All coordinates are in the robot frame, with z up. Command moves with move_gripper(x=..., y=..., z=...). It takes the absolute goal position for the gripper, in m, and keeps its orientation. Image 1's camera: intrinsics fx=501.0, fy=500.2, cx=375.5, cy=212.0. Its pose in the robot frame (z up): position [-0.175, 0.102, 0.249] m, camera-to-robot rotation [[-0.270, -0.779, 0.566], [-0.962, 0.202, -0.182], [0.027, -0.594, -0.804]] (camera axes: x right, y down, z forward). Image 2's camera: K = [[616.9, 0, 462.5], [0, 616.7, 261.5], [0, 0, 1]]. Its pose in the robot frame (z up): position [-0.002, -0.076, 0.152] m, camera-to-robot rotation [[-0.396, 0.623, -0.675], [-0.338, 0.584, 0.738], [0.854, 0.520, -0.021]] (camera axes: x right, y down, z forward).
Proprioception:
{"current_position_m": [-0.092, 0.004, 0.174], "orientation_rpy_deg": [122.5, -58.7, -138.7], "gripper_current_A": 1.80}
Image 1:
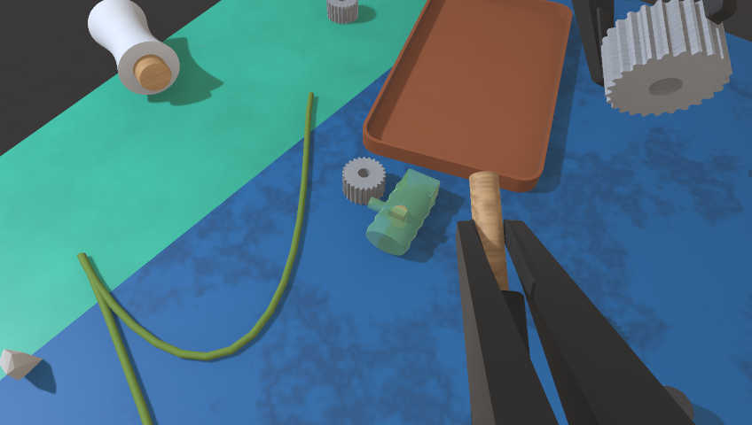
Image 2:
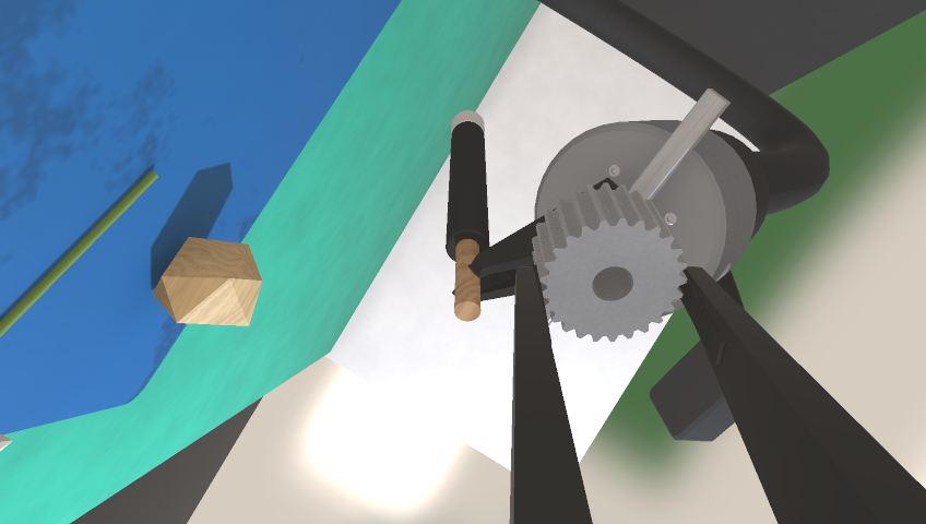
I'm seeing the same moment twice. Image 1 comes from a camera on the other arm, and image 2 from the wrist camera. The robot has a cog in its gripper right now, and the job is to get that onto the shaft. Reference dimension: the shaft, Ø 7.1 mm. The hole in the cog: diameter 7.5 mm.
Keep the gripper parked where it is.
move_gripper(x=-0.092, y=0.004, z=0.174)

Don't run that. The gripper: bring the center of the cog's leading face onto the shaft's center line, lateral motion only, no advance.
move_gripper(x=-0.078, y=0.046, z=0.166)
